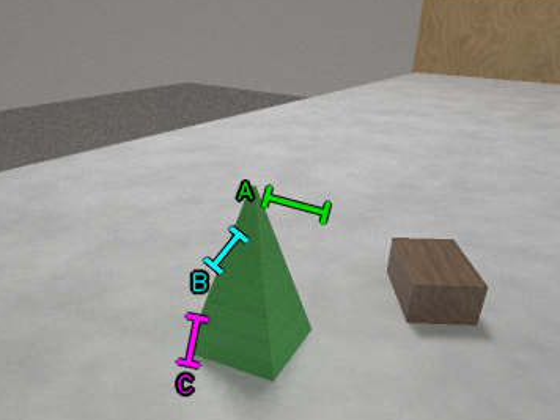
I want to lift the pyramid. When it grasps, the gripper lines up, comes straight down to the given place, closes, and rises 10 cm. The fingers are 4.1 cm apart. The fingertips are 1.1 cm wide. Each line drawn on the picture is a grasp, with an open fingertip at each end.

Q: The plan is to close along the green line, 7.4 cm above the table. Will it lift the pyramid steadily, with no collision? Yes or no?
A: No
